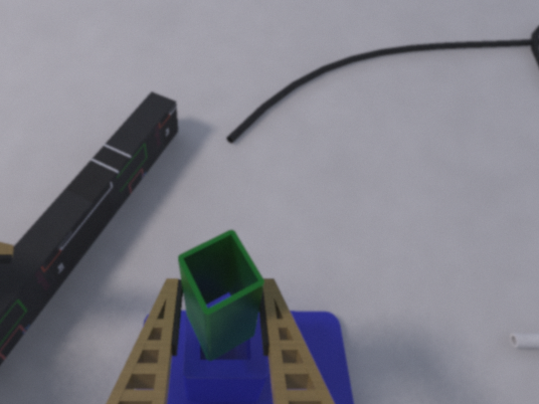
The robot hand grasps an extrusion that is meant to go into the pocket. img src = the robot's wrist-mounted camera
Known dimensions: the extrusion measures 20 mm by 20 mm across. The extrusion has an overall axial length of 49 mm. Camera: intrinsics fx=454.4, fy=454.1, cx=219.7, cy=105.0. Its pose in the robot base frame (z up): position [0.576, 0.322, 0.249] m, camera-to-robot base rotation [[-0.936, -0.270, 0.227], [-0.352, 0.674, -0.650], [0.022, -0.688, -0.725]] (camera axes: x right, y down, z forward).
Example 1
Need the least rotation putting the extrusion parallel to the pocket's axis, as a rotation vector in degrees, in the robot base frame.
[1, -1, 0]
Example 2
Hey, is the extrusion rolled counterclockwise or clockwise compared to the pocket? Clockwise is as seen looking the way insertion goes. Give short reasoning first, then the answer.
Across its tip, its midline runs from [196, 336] to [243, 310]
Matched to the pocket, that would run from [193, 322] to [246, 322]
So it's rolled about 28° counterclockwise
So: Counterclockwise
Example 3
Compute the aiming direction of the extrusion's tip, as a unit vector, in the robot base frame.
[-0.02, -0.02, -1.00]
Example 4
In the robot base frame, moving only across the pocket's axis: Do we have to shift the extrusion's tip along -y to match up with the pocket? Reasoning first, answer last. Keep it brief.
Move right ≈ 2.3 mm, along [-0.96, -0.27, 0.00]
Move to the far side ≈ 2.8 mm, along [0.27, -0.96, 0.00]
y: 2.3 × -0.27 + 2.8 × -0.96 = -3.3 mm
So: Yes
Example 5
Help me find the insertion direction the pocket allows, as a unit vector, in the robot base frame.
[0.00, 0.00, -1.00]
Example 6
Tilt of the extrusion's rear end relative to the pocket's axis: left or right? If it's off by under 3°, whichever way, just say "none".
none
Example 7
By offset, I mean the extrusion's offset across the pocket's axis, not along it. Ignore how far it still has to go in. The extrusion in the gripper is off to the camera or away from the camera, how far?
To the camera, 2.8 mm.
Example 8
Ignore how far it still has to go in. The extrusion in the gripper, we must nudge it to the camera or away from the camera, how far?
Away from the camera, 2.8 mm.
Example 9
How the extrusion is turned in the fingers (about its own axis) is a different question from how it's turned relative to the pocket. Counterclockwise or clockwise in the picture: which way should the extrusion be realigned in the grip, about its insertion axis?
clockwise
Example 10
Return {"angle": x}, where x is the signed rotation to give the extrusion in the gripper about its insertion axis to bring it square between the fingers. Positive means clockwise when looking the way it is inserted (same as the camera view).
{"angle": 28}
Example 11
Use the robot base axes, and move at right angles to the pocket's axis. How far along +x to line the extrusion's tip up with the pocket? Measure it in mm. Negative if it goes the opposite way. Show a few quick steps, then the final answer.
Move right ≈ 2.3 mm, along [-0.96, -0.27, 0.00]
Move to the far side ≈ 2.8 mm, along [0.27, -0.96, 0.00]
x: 2.3 × -0.96 + 2.8 × 0.27 = -1.5 mm
So: -1.5
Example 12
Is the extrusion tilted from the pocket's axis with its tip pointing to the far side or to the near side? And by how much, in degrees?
Far side, 1°
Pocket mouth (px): [225, 332]
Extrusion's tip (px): [220, 322]
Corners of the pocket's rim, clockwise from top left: [201, 306], [248, 307], [251, 359], [199, 359]
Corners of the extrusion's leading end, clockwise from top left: [185, 311], [230, 287], [256, 334], [208, 362]
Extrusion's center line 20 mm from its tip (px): [220, 304]
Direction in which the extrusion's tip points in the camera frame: [0.00, 0.68, 0.73]
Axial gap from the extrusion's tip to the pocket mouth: 19.5 mm
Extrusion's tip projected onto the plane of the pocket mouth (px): [219, 339]
